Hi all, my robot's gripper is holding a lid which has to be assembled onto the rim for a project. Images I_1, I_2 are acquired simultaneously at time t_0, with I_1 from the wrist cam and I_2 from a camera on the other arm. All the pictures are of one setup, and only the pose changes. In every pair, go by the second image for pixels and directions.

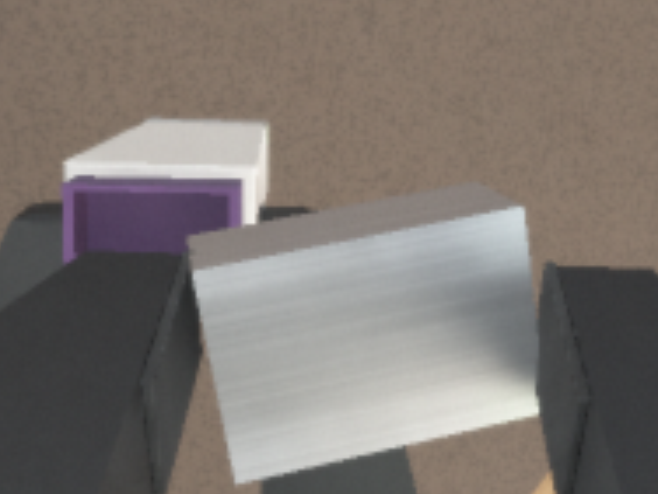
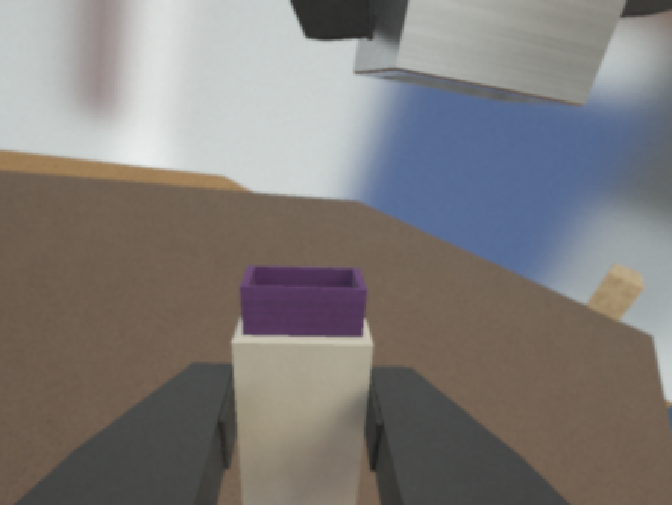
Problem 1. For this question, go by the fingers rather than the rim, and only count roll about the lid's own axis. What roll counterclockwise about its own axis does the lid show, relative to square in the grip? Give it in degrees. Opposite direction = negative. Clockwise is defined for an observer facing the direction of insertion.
11

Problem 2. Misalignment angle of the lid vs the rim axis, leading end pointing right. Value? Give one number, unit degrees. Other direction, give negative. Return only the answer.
-7

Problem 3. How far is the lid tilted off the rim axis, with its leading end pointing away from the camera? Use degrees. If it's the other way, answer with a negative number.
1

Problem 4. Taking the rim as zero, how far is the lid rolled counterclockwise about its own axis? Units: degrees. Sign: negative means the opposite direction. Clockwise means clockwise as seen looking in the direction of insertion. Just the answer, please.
11

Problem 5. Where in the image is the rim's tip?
(303, 276)

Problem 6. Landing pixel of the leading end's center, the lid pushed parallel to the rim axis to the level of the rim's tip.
(428, 281)

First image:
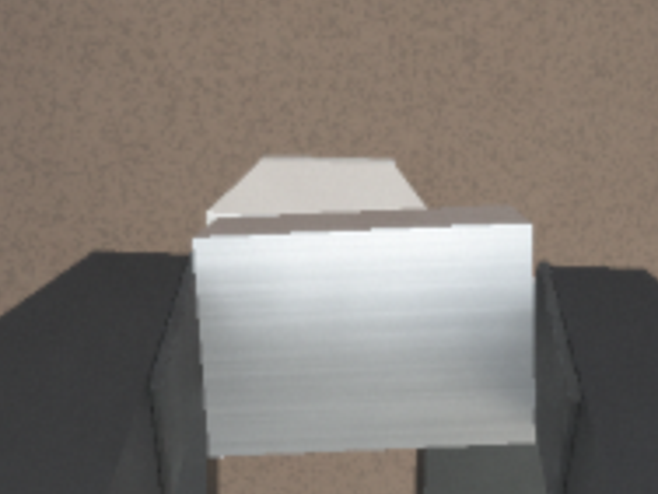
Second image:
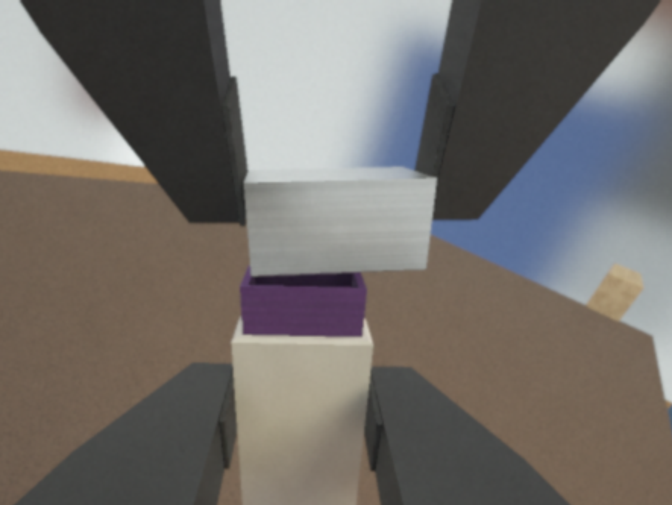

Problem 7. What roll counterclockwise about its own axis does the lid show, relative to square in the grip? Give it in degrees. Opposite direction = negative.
4

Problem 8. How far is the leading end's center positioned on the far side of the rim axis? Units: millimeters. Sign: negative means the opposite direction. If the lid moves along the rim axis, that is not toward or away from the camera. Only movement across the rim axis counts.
0.8

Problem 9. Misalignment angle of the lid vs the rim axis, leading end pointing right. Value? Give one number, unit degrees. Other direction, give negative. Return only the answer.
2

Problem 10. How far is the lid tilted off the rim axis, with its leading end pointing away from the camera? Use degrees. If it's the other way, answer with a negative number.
0

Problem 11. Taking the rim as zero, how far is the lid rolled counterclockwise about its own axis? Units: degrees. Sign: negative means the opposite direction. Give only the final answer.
4

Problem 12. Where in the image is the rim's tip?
(303, 276)

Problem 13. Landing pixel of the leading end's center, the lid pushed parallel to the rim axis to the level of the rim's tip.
(331, 276)

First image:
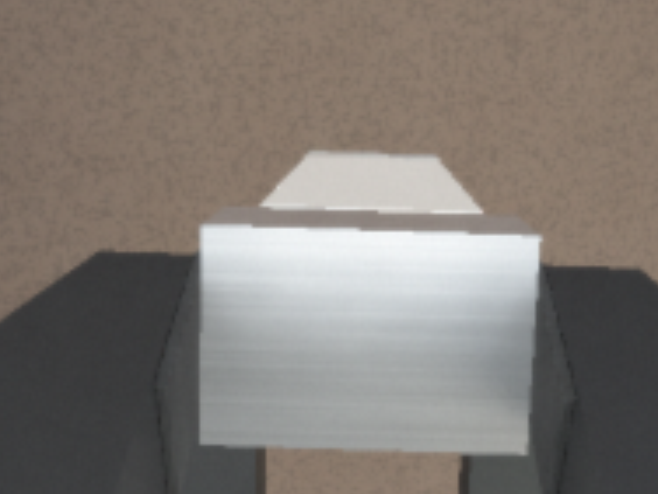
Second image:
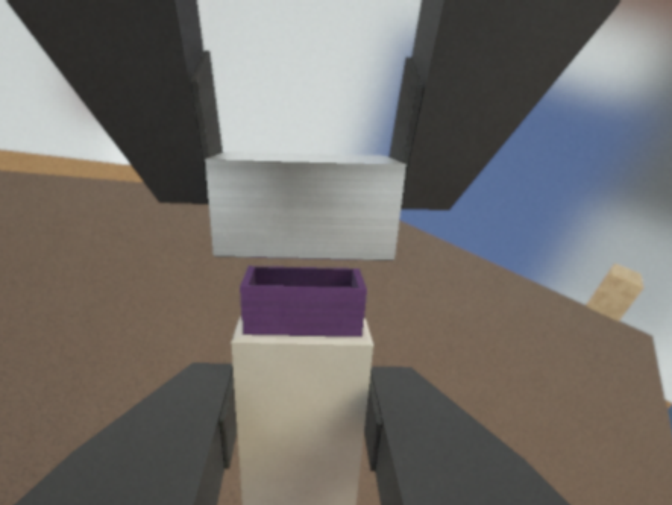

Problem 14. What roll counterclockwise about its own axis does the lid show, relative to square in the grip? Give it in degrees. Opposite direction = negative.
0

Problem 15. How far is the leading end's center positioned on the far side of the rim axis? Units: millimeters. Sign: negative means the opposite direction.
0.0

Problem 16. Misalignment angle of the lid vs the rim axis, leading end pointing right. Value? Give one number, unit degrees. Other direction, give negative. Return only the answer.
0

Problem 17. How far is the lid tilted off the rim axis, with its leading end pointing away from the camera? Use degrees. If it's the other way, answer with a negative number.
0

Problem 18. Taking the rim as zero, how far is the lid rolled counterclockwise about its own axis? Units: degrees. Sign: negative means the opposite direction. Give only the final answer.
0

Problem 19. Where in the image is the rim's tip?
(303, 276)

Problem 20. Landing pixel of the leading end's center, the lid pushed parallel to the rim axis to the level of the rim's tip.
(303, 276)

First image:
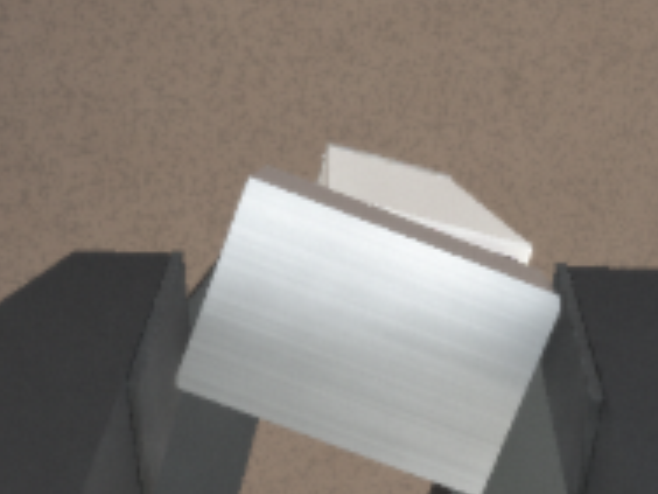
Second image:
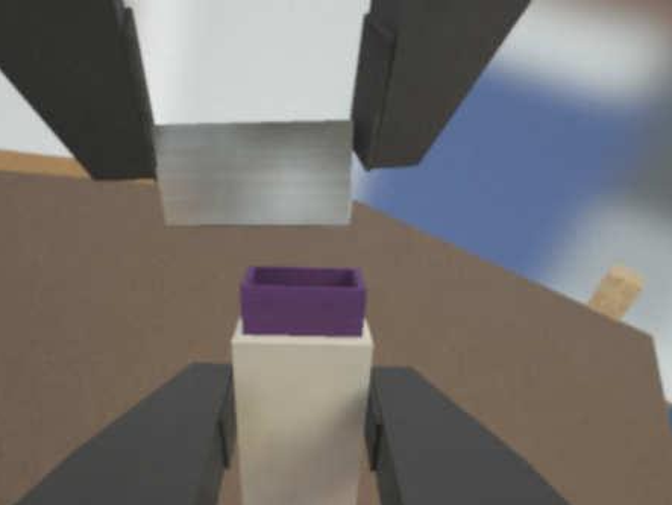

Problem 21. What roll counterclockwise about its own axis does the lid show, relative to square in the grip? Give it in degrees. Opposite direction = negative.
-19

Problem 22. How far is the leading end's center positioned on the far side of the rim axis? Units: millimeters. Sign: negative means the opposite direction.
0.5

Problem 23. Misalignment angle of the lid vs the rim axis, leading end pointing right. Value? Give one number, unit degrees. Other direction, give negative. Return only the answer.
3

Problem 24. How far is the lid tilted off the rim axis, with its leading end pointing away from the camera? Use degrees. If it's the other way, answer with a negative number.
0

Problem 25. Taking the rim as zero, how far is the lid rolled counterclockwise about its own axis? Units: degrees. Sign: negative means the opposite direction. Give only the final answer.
-6

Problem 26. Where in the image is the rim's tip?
(303, 276)

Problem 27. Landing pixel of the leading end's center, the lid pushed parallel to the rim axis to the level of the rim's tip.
(268, 275)
